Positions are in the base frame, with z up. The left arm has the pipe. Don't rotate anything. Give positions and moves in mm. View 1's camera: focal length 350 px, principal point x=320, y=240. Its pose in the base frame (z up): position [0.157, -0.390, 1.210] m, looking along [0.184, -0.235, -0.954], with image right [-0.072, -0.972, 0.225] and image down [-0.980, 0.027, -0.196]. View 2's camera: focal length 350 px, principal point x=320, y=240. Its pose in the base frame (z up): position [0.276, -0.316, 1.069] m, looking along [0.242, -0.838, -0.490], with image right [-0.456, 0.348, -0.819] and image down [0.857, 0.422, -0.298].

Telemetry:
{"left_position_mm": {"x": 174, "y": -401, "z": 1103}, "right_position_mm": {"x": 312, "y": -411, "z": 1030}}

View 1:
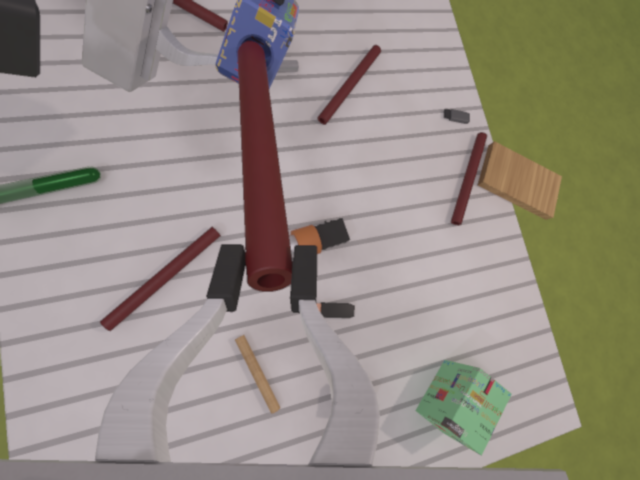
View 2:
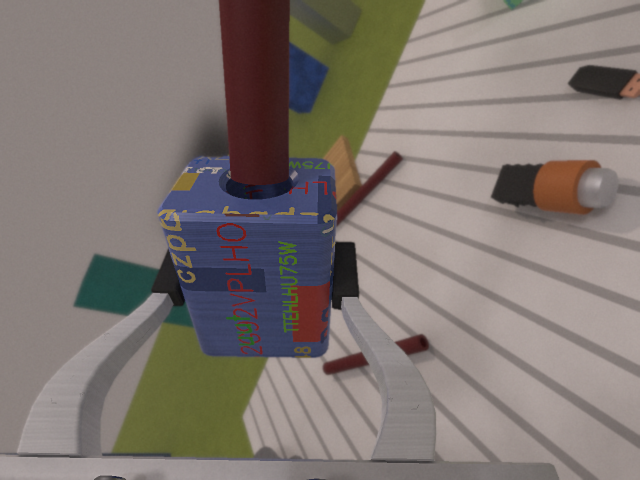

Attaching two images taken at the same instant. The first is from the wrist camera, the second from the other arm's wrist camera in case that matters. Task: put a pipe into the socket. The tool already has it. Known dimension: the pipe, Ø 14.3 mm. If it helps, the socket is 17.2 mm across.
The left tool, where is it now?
{"x": 174, "y": -401, "z": 1103}
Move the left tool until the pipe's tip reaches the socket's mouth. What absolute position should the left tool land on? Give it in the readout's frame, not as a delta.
{"x": 175, "y": -403, "z": 1102}
